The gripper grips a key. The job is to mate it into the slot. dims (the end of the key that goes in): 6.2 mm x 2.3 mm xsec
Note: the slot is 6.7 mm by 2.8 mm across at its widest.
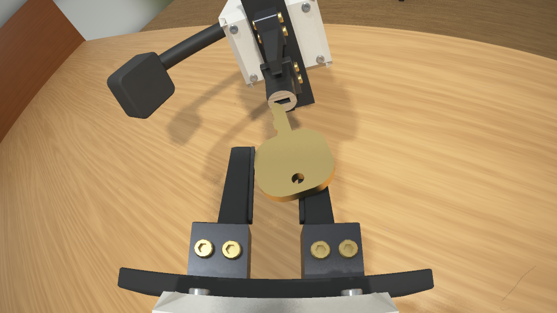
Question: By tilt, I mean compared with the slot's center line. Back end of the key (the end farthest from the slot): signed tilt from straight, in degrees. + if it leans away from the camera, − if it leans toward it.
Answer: -4°
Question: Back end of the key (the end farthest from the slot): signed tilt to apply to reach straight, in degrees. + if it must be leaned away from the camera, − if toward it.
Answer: 4°
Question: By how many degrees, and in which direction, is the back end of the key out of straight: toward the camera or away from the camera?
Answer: 4°, toward the camera
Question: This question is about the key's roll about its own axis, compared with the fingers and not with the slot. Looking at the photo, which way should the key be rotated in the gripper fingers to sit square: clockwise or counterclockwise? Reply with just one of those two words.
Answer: clockwise
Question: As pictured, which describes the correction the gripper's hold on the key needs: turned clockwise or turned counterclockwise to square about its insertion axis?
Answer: It needs to be turned clockwise.
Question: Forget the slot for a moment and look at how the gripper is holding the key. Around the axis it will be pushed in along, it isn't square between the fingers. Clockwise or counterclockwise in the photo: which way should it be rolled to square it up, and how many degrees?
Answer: clockwise, 15 degrees
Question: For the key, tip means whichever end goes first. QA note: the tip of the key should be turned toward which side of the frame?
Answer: Right
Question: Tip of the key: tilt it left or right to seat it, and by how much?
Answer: Right by 8°
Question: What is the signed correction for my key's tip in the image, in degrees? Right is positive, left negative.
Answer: 8°
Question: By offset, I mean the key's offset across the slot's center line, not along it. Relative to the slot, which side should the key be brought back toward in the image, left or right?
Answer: Right
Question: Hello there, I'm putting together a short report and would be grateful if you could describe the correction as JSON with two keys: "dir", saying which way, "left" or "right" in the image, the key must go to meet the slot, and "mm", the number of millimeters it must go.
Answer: {"dir": "right", "mm": 3}
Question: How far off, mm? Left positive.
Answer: 3 mm
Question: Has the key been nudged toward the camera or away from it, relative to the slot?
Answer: Toward it
